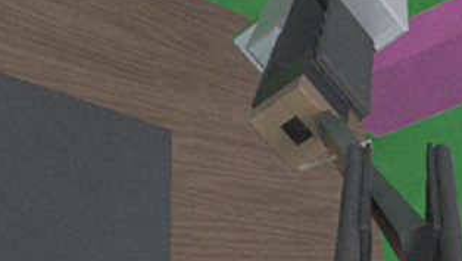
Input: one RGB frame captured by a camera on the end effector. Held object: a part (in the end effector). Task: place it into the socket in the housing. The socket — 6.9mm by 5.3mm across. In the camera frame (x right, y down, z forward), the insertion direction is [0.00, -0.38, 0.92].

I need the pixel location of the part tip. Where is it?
[324, 123]
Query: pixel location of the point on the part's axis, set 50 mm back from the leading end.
[374, 191]
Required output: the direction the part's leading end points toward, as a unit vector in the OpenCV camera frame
[-0.26, -0.17, 0.95]
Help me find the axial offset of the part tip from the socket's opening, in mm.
3.0 mm
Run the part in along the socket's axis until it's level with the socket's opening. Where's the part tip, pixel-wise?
[325, 117]
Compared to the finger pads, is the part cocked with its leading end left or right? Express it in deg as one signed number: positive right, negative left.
-15.3
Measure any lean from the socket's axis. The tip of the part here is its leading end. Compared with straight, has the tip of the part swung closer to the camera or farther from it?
farther
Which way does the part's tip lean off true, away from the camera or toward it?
Away
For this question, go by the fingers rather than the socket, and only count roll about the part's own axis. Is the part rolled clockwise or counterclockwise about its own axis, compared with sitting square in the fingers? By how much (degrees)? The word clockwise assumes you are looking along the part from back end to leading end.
Counterclockwise, 15.0 degrees
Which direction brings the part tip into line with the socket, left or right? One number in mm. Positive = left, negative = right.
6.1
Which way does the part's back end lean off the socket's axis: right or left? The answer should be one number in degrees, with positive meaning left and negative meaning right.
-12.2
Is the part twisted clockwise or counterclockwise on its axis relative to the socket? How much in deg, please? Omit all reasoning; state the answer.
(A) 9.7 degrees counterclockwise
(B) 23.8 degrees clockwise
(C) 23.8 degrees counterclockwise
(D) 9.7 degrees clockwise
B
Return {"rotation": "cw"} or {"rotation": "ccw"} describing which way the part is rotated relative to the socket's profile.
{"rotation": "cw"}
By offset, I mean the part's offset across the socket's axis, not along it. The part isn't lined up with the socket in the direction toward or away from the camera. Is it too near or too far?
Too near
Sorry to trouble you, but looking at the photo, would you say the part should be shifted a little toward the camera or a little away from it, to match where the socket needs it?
away
